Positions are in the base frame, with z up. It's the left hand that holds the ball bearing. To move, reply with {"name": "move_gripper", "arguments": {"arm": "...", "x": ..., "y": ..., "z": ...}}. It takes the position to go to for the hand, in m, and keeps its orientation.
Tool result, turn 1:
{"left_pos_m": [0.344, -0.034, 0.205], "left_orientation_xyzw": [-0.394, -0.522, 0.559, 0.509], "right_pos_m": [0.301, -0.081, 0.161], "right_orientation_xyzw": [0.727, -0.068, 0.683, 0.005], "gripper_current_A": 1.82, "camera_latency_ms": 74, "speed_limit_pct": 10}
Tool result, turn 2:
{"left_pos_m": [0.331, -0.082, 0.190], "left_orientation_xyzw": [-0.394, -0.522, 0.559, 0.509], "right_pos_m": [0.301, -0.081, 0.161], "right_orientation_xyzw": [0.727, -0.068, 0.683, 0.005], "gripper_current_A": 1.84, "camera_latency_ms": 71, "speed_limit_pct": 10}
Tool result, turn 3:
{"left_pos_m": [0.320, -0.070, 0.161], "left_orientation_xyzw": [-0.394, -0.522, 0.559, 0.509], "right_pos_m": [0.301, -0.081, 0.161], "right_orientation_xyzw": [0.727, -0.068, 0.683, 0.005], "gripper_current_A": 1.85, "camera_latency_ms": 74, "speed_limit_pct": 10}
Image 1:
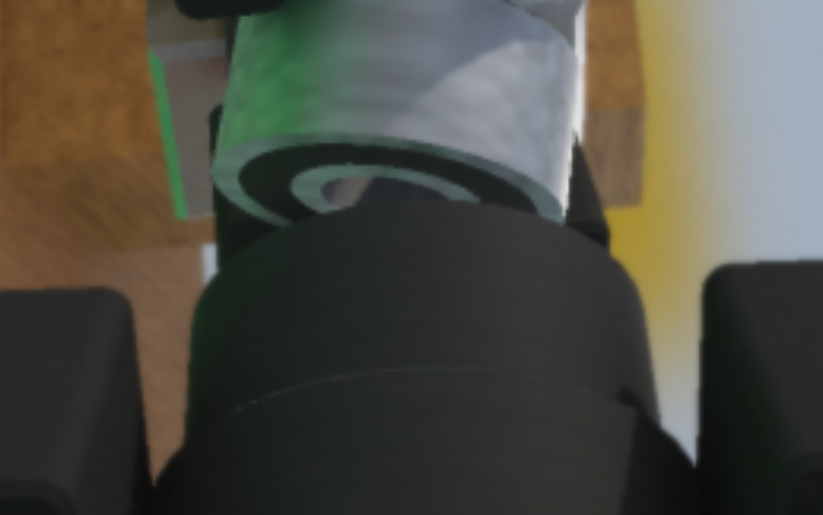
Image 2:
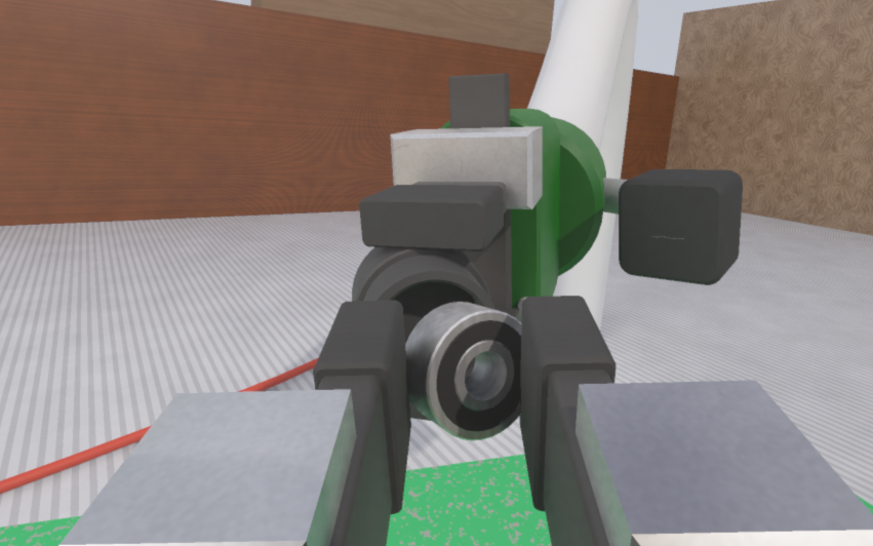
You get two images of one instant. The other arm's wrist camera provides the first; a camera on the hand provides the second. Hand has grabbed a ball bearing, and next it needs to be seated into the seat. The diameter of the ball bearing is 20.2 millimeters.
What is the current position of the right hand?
[0.301, -0.081, 0.161]
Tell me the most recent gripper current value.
1.85 A
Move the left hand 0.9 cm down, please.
{"name": "move_gripper", "arguments": {"arm": "left", "x": 0.320, "y": -0.070, "z": 0.152}}
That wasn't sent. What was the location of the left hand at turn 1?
[0.344, -0.034, 0.205]
